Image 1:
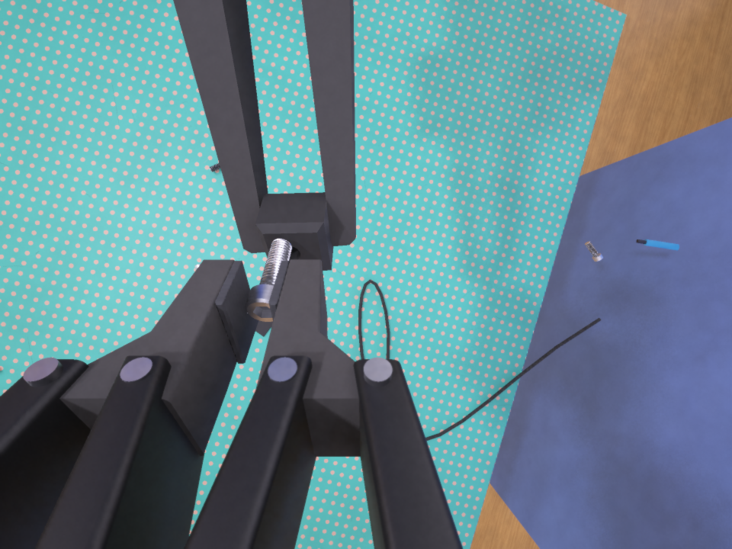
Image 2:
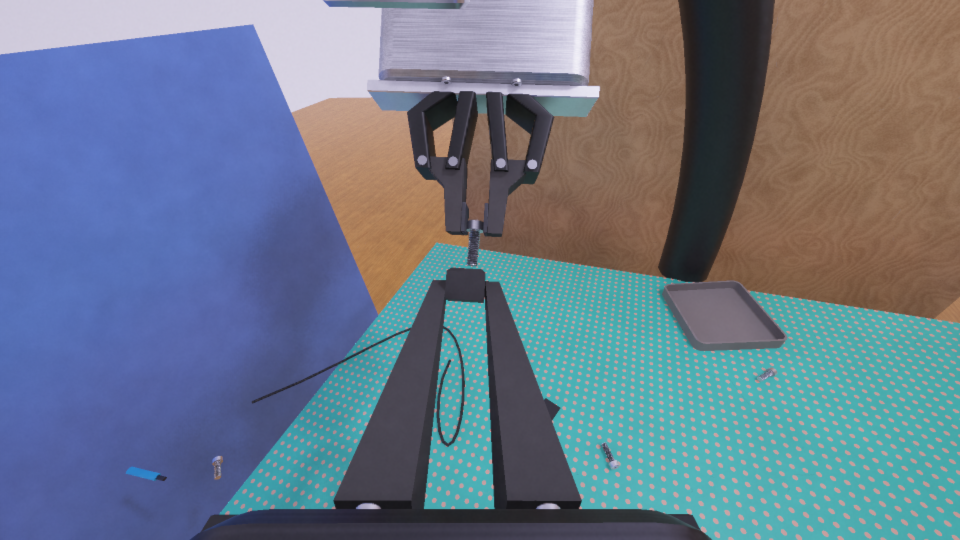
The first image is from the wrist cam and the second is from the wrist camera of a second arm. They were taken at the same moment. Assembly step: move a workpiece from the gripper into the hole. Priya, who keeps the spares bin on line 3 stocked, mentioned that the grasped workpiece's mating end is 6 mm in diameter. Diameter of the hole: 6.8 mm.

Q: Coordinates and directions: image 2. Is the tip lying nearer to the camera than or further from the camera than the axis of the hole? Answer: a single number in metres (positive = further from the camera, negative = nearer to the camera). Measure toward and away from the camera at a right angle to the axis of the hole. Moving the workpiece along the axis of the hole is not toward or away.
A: -0.0056

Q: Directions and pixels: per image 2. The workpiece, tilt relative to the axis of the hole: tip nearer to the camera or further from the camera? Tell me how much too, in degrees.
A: 1° further

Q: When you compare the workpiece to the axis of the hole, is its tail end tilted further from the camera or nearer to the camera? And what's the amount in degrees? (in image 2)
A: 1° nearer

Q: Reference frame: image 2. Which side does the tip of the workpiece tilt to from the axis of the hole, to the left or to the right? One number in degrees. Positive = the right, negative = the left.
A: -1

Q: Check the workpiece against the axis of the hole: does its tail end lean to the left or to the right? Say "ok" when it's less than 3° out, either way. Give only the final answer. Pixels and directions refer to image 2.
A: ok

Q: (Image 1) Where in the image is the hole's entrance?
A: (289, 253)

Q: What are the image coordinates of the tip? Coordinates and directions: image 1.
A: (281, 245)

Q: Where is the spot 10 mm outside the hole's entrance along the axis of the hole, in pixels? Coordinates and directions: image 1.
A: (284, 279)

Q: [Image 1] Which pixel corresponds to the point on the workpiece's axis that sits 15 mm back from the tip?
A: (271, 285)

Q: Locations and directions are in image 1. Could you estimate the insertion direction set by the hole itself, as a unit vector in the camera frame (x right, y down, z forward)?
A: [0.00, -0.76, 0.65]

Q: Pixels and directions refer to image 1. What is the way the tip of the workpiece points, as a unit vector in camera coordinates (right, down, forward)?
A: [0.03, -0.75, 0.67]

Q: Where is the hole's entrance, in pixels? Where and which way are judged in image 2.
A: (470, 271)

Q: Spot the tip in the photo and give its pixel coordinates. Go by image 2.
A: (471, 265)

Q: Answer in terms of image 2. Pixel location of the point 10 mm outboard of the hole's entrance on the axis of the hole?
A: (471, 252)

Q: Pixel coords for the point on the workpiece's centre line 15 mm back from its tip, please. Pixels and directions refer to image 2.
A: (474, 237)

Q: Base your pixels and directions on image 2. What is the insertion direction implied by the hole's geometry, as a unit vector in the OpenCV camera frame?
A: [-0.06, 0.99, -0.15]

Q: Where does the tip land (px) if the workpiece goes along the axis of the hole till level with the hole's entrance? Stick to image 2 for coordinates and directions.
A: (471, 269)

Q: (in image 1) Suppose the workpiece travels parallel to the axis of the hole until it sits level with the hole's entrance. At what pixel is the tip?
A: (283, 240)
